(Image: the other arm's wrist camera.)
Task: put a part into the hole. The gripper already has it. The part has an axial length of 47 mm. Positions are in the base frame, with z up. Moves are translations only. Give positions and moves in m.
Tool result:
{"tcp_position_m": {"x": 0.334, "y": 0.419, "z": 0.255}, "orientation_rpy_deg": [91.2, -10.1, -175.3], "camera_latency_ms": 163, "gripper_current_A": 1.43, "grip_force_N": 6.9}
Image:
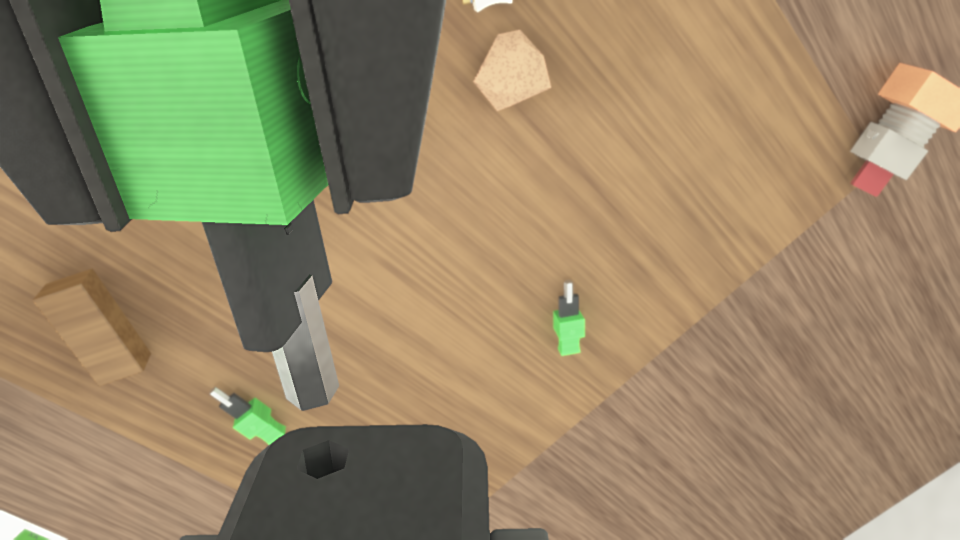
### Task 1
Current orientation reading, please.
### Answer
[91.2, -10.1, -175.3]
